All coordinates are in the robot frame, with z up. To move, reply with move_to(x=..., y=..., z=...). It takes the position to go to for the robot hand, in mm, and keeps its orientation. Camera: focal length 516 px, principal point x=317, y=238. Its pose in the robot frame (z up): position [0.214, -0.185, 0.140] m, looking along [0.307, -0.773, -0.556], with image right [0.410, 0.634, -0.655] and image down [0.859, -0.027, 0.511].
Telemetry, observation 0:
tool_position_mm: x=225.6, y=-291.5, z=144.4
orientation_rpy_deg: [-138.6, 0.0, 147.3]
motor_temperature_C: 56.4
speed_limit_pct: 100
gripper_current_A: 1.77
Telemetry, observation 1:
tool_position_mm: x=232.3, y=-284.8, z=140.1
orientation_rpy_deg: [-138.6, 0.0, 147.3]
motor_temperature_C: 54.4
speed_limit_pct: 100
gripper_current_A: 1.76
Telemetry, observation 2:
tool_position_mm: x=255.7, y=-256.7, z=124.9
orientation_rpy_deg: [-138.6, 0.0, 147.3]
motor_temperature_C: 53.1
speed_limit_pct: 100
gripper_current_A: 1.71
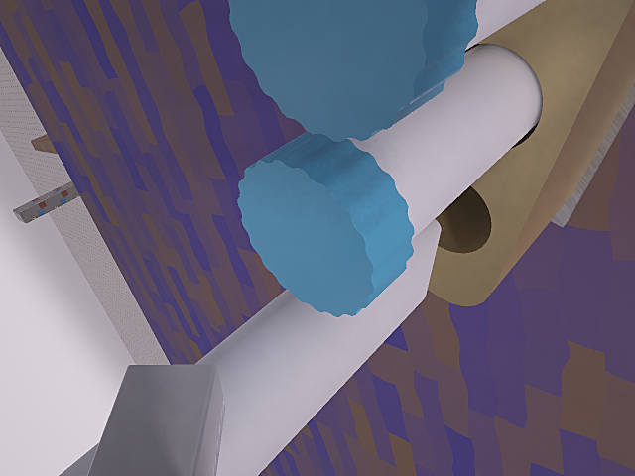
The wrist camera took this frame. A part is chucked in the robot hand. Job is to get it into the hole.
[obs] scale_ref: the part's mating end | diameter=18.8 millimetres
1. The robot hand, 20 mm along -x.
move_to(x=235.7, y=-256.7, z=124.9)

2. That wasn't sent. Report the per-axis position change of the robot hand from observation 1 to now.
x=23.4, y=28.1, z=-15.2

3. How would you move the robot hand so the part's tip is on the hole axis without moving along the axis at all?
move_to(x=256.1, y=-256.2, z=124.9)
